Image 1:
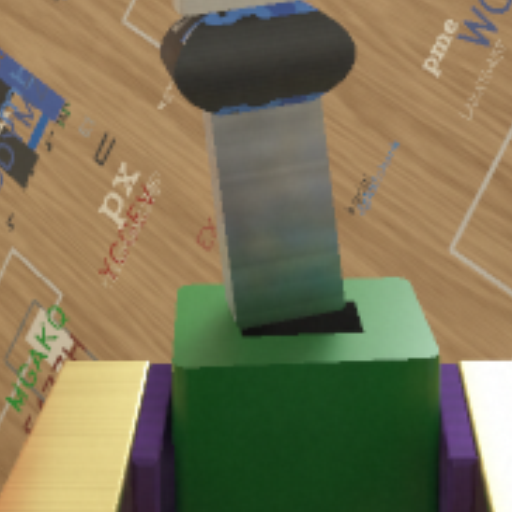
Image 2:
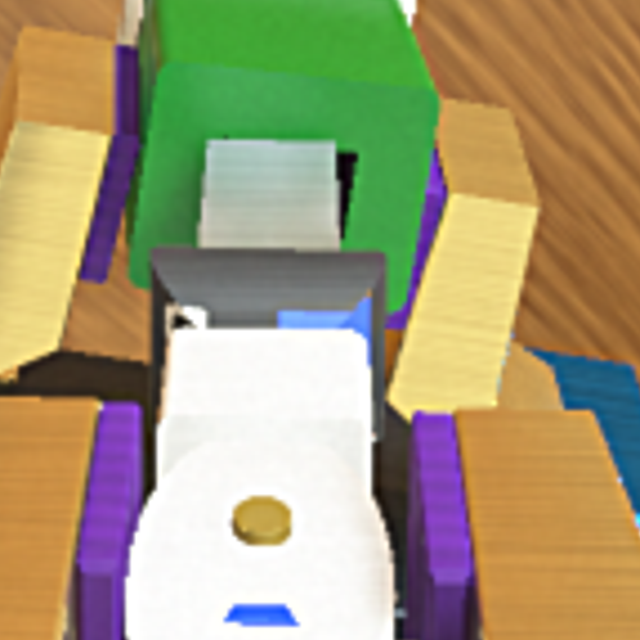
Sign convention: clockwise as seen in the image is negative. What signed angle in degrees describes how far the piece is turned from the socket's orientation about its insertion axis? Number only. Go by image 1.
8
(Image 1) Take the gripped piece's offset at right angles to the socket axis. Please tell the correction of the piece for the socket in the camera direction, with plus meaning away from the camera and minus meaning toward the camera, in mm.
-1.1 mm
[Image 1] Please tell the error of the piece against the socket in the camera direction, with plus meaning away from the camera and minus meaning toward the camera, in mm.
+1.1 mm
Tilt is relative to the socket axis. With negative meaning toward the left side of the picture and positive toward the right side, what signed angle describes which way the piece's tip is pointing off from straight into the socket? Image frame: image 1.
+6°
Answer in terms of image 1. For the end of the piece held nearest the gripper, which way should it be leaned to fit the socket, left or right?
right
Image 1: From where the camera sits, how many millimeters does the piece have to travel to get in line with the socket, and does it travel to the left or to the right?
1.4 mm, to the right
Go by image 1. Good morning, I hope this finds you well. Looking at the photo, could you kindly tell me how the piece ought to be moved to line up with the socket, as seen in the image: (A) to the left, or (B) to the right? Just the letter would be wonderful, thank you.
B
